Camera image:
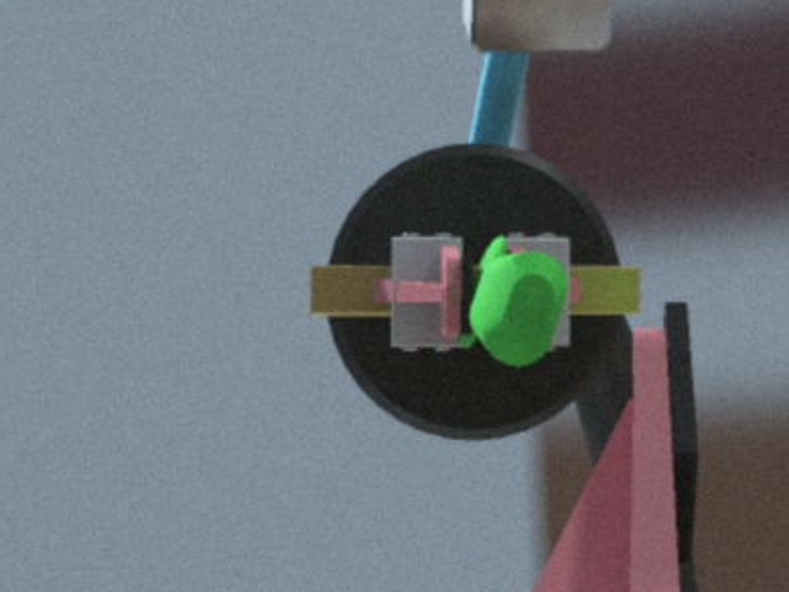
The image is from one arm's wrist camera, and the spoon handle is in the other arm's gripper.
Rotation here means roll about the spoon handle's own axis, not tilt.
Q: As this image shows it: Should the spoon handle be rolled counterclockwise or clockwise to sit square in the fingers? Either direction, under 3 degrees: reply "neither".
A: Counterclockwise
